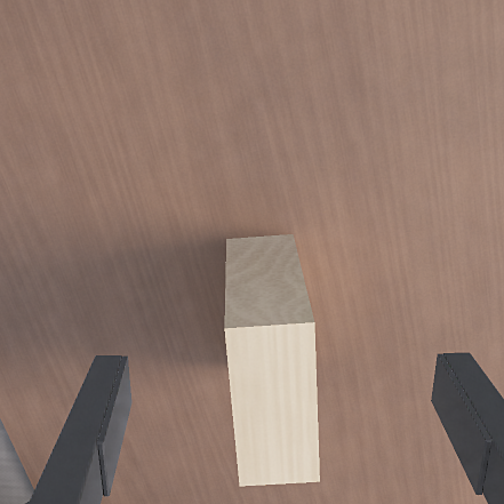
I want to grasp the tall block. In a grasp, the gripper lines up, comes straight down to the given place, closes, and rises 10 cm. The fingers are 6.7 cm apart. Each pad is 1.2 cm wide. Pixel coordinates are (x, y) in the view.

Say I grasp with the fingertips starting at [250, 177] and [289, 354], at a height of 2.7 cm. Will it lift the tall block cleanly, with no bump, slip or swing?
No.
